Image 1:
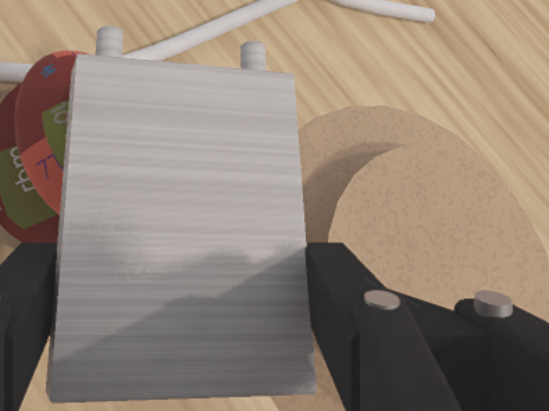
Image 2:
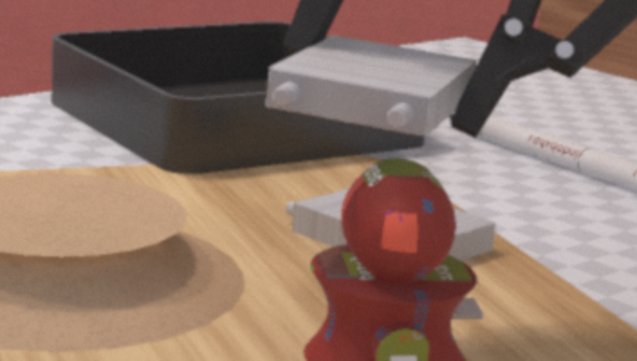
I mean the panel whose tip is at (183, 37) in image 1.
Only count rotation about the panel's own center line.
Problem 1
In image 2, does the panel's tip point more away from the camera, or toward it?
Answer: toward
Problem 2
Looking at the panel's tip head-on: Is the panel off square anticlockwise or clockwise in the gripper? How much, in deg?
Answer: 15° anticlockwise
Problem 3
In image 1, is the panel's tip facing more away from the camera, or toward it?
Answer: away
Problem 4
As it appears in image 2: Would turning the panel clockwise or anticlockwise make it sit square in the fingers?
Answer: clockwise
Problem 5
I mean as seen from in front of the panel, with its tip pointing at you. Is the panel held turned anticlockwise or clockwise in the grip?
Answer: anticlockwise
